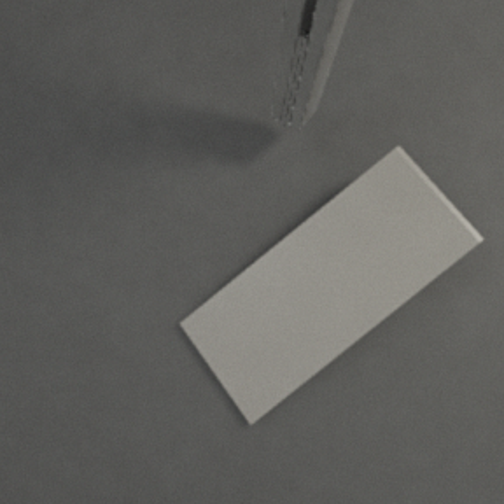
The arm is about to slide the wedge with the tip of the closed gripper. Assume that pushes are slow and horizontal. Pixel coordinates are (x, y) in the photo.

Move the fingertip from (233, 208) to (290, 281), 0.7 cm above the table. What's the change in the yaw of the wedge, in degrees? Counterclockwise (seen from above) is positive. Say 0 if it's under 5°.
20
